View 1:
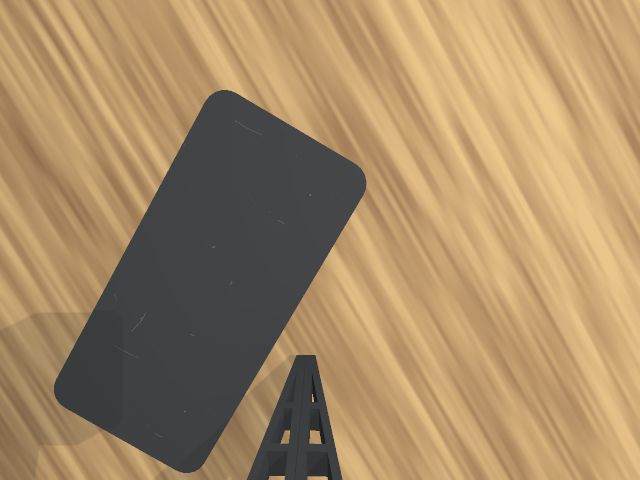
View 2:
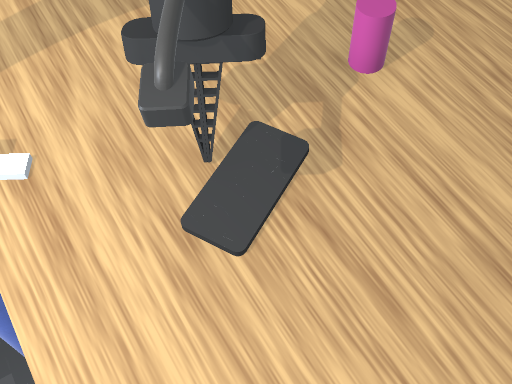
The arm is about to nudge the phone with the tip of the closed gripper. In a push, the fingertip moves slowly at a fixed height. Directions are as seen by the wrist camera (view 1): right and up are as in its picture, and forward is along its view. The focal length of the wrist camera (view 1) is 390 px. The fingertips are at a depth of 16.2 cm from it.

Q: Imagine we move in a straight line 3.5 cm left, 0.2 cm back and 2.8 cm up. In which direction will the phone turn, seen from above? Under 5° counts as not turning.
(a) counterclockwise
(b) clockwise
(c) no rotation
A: c

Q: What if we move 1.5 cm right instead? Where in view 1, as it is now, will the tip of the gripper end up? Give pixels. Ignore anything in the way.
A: (342, 364)
